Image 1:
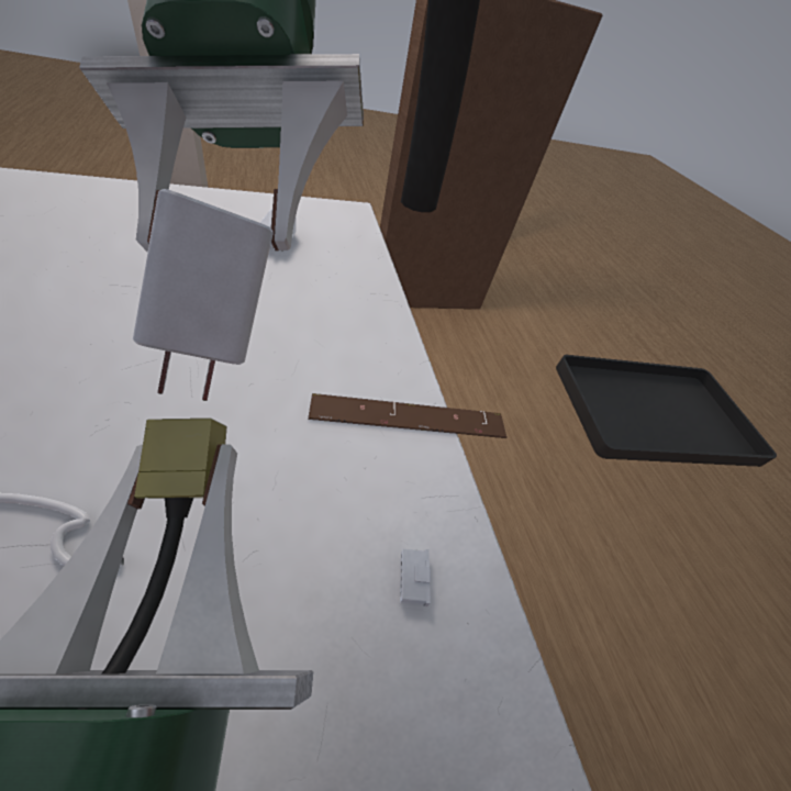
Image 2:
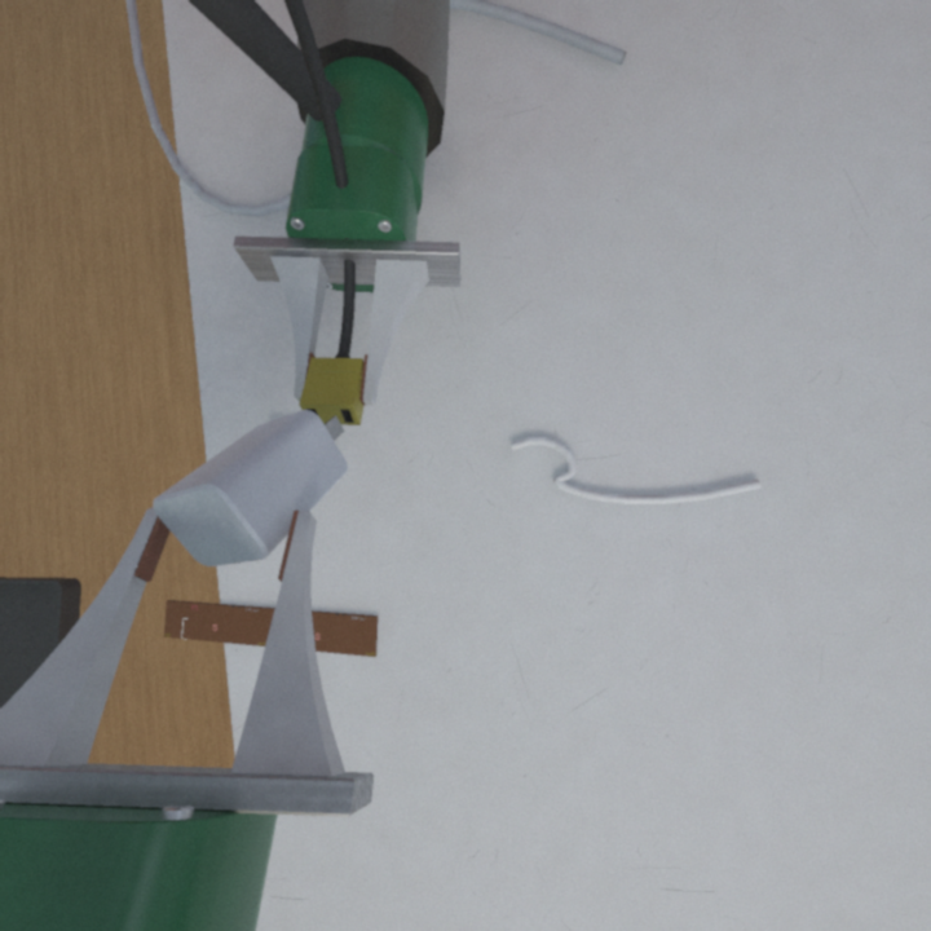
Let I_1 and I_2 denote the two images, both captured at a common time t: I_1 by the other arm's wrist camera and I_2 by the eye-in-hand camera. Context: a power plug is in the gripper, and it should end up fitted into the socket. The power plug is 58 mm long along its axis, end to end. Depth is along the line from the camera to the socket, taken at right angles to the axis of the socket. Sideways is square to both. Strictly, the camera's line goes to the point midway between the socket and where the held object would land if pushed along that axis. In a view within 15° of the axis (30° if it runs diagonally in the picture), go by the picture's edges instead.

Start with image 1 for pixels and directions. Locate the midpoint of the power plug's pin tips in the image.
(183, 395)
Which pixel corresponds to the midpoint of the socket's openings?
(188, 422)
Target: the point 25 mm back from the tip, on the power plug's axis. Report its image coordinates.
(198, 319)
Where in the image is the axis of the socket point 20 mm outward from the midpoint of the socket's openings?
(196, 365)
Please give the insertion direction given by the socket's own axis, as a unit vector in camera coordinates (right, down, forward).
[0.02, 0.96, -0.28]
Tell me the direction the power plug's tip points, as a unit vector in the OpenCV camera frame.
[-0.27, 0.95, 0.14]
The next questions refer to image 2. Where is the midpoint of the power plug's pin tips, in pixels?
(326, 427)
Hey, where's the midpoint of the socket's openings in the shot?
(330, 415)
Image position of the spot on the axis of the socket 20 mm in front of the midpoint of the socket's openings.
(320, 461)
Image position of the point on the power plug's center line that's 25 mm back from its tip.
(283, 464)
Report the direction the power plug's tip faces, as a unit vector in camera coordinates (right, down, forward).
[0.31, -0.54, 0.79]
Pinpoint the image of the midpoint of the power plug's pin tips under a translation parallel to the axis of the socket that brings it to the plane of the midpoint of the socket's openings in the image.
(330, 409)
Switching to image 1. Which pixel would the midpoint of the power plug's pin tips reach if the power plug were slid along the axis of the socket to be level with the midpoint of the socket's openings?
(179, 419)
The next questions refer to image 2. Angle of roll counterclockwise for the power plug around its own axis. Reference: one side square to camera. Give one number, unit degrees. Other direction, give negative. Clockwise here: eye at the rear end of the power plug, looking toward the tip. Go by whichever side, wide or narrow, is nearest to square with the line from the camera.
-17
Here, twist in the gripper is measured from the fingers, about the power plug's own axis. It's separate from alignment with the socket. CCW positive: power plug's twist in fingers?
+25°
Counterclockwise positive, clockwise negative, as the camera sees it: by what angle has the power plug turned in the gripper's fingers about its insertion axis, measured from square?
25°
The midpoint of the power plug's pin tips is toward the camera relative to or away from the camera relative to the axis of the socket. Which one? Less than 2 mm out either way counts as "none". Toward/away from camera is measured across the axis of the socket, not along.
Toward
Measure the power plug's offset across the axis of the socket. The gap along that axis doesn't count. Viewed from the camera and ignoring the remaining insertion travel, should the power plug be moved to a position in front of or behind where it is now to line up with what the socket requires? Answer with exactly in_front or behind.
behind
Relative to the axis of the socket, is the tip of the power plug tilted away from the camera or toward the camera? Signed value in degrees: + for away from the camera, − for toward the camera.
17
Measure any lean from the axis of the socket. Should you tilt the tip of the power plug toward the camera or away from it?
toward
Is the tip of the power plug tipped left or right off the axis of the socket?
Right
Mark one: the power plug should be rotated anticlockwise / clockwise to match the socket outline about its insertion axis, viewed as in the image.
clockwise
